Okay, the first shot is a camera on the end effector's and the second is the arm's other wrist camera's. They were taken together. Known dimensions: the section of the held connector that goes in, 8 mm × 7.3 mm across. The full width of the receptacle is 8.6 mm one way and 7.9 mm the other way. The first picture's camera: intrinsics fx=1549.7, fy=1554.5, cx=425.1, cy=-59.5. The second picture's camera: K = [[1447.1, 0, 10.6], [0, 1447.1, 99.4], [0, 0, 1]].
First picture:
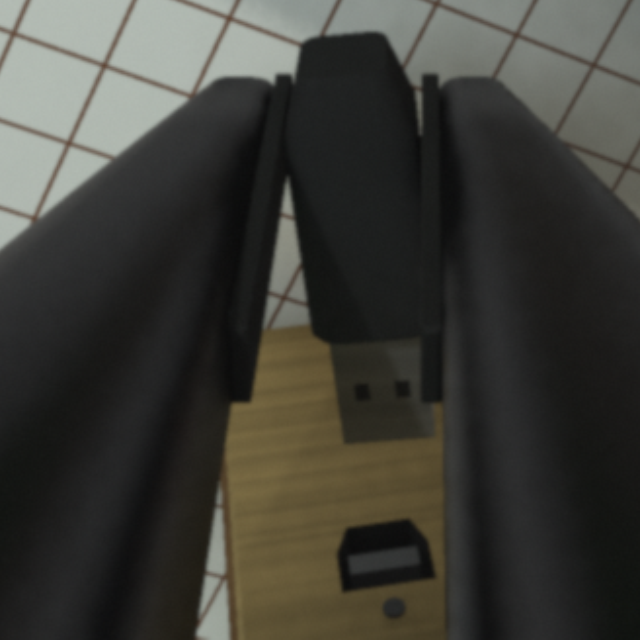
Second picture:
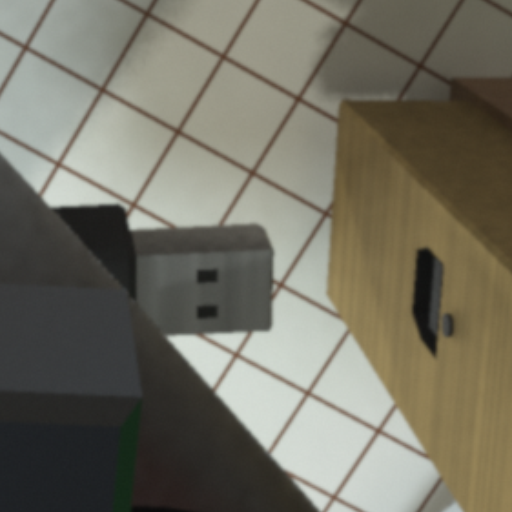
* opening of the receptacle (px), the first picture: (383, 553)
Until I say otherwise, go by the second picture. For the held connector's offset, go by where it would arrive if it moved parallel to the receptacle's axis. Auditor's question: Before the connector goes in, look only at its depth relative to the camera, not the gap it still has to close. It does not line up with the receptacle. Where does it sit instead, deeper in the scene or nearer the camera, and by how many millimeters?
Deeper in the scene, 1 mm
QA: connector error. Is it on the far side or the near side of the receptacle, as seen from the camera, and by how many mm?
Far side, 1 mm
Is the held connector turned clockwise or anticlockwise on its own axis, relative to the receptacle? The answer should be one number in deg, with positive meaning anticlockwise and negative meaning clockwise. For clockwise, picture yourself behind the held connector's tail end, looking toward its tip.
-9
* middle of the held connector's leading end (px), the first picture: (390, 414)
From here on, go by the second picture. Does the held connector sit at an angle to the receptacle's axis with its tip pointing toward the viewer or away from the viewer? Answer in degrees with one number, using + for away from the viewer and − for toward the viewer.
-1
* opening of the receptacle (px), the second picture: (426, 296)
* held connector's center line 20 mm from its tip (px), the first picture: (365, 226)
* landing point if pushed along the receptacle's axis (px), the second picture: (421, 271)
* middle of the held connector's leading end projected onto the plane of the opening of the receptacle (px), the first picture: (397, 535)
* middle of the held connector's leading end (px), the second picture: (265, 270)
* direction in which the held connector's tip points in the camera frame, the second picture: [1.00, -0.05, 0.00]
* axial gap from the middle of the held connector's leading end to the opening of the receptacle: 0.014 m
